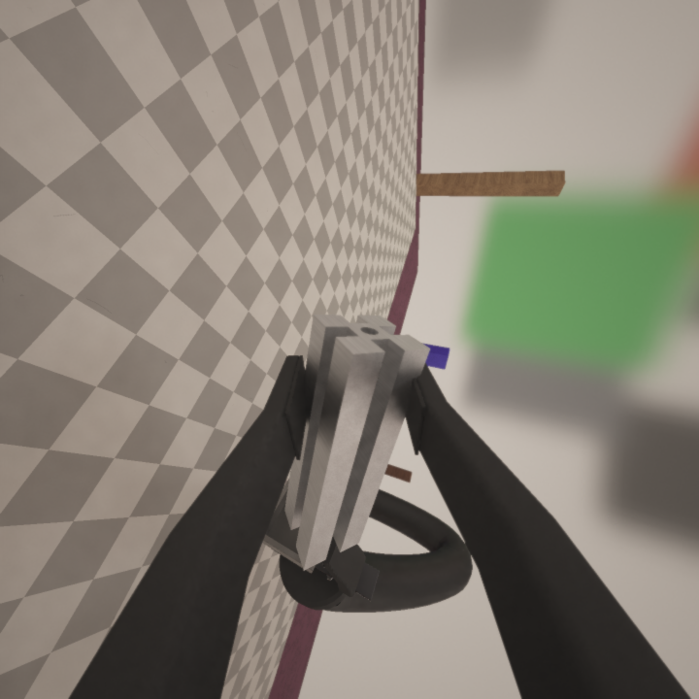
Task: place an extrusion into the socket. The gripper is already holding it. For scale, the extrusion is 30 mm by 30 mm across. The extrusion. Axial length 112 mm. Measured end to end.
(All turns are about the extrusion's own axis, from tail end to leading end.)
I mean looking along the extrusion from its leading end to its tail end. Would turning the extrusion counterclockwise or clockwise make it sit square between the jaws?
Counterclockwise
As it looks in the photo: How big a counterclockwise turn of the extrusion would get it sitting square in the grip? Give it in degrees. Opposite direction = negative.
-28.0
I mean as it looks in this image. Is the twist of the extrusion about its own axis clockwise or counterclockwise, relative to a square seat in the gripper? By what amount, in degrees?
28.0° counterclockwise
